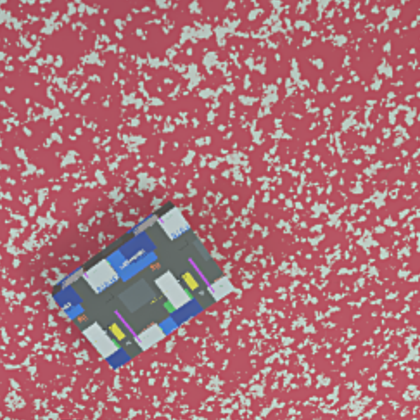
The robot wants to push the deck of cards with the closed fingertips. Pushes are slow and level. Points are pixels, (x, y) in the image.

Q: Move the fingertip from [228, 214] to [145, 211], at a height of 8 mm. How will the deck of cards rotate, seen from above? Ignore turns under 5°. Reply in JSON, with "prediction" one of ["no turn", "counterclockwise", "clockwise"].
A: {"prediction": "counterclockwise"}
